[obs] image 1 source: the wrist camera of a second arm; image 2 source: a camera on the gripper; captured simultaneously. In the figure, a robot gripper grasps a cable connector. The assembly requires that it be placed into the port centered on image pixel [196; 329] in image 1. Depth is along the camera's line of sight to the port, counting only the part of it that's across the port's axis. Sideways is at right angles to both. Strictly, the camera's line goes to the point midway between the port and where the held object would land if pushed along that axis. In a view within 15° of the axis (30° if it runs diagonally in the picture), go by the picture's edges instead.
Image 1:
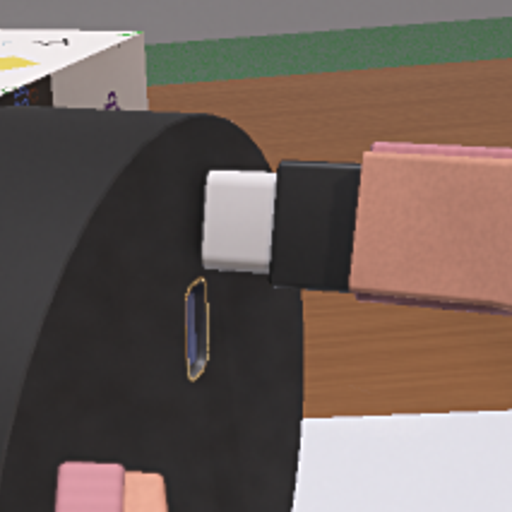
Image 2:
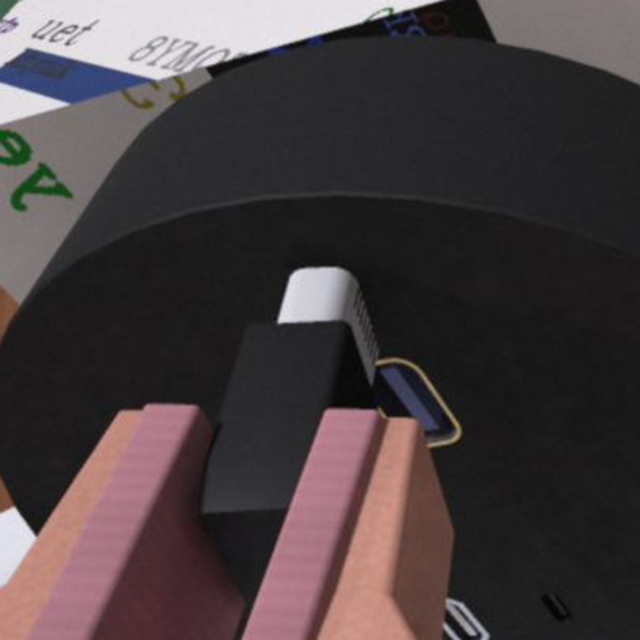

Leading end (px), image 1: (209, 219)
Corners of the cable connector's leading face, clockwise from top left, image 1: (206, 169), (219, 170), (212, 267), (200, 269)
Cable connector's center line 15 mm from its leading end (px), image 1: (303, 225)
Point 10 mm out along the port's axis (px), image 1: (253, 336)
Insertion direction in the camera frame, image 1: [-0.91, -0.16, 0.39]
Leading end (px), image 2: (335, 316)
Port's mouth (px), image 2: (409, 404)
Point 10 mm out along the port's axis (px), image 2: (392, 461)
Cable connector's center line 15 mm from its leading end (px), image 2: (315, 405)
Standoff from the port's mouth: 3 mm
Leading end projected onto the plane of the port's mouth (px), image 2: (340, 302)
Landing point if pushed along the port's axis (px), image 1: (194, 218)

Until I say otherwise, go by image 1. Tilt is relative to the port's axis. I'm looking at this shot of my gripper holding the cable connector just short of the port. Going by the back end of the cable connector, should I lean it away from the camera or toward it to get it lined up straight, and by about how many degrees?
Toward the camera, 6°

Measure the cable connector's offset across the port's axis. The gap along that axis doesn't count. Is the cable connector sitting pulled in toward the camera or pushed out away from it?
Pulled in toward the camera, 6 mm.

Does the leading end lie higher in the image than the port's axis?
Yes

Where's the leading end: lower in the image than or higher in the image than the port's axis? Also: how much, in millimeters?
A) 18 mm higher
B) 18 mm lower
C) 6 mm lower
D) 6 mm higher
A

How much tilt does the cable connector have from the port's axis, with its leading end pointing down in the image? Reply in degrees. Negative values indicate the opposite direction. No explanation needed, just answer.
1

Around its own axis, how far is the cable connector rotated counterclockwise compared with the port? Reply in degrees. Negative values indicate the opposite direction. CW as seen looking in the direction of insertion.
-17

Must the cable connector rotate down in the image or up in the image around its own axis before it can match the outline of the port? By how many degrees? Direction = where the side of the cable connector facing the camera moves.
17° down
